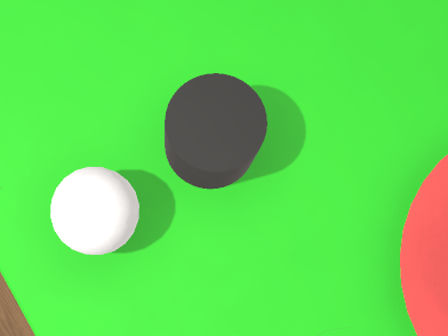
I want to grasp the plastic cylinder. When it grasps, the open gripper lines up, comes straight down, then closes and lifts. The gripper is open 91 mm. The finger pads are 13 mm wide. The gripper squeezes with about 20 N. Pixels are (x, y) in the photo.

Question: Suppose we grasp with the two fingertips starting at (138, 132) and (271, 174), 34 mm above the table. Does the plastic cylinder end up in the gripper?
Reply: Yes
